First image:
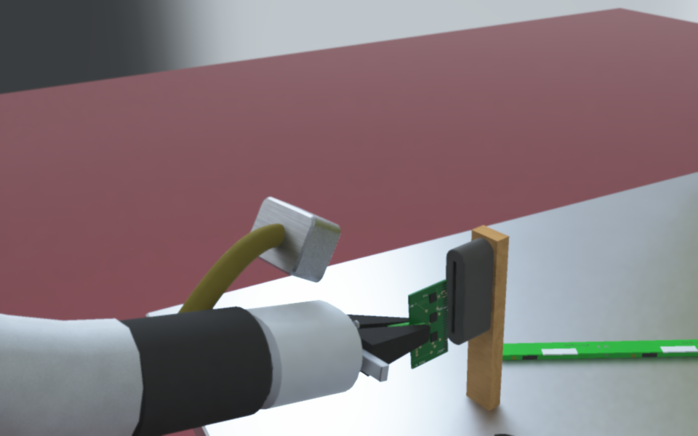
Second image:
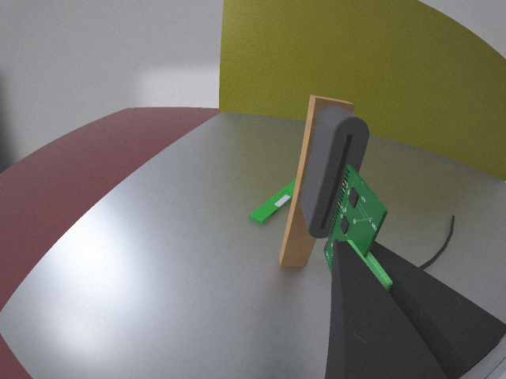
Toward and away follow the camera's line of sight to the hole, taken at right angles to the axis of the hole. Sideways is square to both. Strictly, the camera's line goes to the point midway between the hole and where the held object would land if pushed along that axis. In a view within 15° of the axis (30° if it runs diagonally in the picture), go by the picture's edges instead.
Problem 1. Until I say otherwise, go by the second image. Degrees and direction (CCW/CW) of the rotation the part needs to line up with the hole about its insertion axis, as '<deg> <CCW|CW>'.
4 CW
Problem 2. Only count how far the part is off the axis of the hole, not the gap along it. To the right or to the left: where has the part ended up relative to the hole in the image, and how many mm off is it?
To the left, 5.7 mm
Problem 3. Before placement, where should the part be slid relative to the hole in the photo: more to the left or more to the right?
It should be slid more to the right.
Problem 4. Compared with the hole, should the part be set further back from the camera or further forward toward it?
Further forward
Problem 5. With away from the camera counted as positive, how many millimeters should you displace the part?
-8.5 mm
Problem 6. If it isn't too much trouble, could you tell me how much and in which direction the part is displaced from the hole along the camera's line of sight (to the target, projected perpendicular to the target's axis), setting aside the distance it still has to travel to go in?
8.5 mm away from the camera
